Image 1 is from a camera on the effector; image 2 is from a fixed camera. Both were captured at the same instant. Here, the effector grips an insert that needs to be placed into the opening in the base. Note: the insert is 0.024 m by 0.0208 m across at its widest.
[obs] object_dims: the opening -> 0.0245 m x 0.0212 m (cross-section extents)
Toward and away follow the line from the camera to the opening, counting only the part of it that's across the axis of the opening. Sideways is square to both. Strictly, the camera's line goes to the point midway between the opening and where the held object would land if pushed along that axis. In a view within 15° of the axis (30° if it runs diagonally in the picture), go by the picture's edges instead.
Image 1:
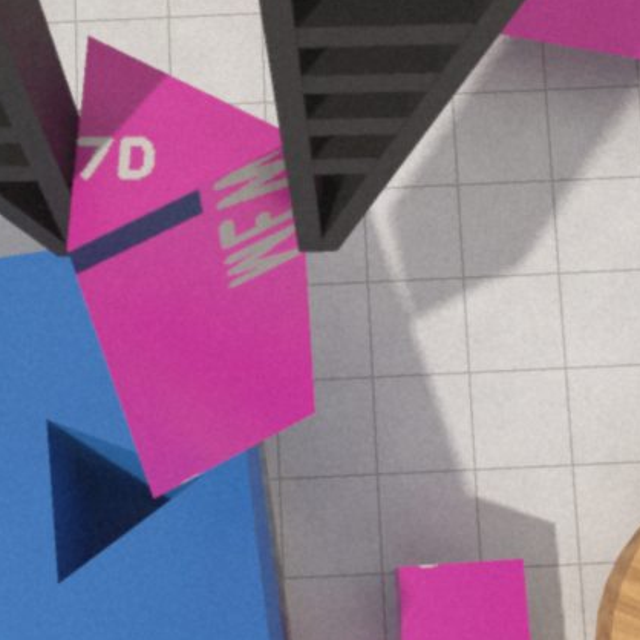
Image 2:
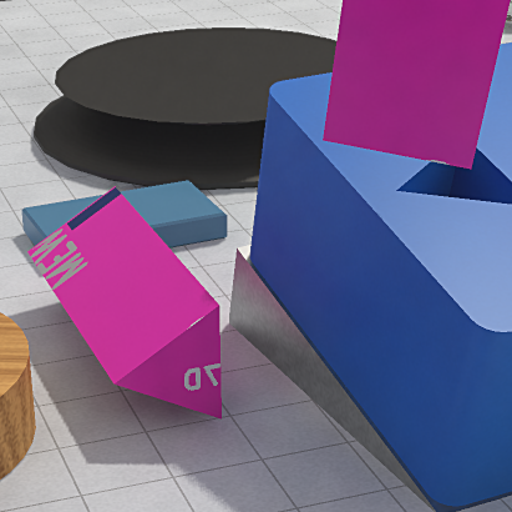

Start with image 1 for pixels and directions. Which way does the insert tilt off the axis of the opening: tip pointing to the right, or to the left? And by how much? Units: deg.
left, 3 degrees
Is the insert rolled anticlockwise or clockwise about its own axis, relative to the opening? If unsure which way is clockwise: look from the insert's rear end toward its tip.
clockwise
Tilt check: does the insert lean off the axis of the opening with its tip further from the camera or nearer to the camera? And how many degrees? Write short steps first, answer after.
Tip at (211, 413)
50 mm back along its center line: (169, 219)
If it were straight, that would be at (151, 242)
The difference has a component of 14.1 px further from the camera
At about 8.64 px/mm, that's 14.1 / 8.64 = 1.6 mm
Its rear end leans asin(1.6 / 50) = 2° that way, so its tip points nearer to the camera
=> nearer, 2 degrees
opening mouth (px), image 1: (101, 492)
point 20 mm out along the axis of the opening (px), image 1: (72, 445)
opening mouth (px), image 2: (465, 176)
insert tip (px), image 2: (402, 130)
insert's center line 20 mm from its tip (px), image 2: (423, 22)
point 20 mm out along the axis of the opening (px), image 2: (489, 75)
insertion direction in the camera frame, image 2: [-0.07, 0.75, 0.66]
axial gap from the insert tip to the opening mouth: 14.8 mm
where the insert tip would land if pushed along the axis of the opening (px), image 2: (388, 205)
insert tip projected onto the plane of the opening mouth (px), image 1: (223, 449)
